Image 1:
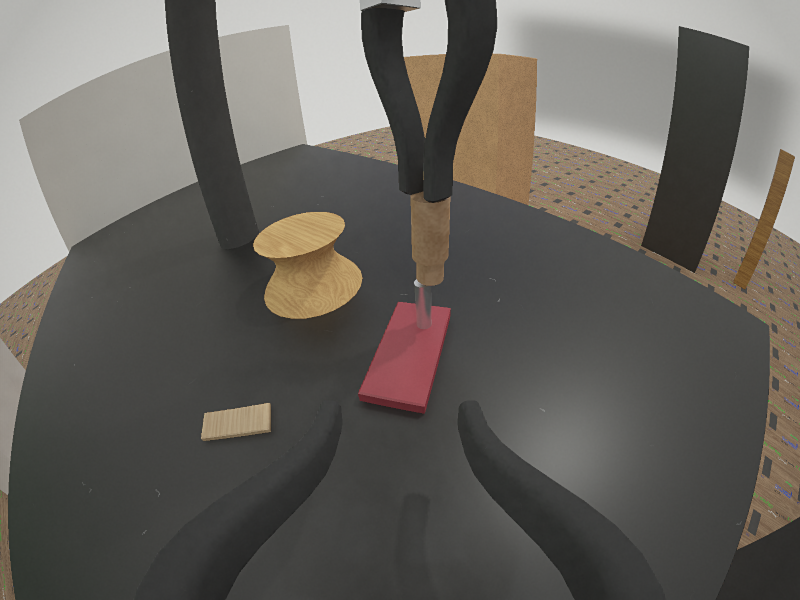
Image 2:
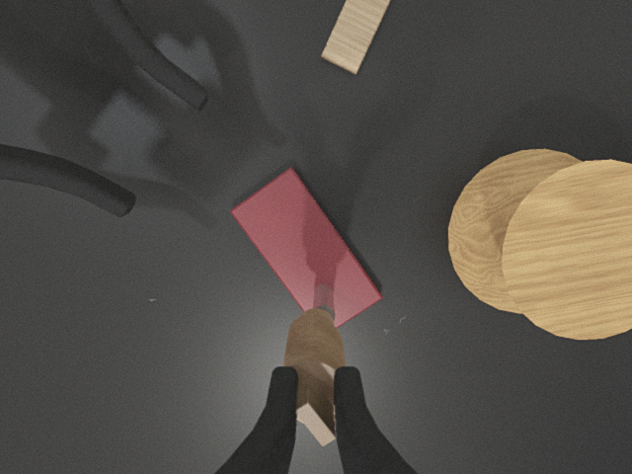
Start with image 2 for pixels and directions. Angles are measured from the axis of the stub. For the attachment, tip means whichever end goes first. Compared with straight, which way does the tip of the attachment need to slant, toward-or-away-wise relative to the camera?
Away from the camera
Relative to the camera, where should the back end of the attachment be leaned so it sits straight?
Toward the camera
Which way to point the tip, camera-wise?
Away from the camera.
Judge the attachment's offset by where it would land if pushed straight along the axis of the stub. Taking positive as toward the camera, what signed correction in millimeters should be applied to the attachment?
+3 mm
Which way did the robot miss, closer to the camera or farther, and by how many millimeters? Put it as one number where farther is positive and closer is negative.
+3 mm
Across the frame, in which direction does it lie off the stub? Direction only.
left
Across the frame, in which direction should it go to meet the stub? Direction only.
right
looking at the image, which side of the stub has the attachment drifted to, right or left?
left
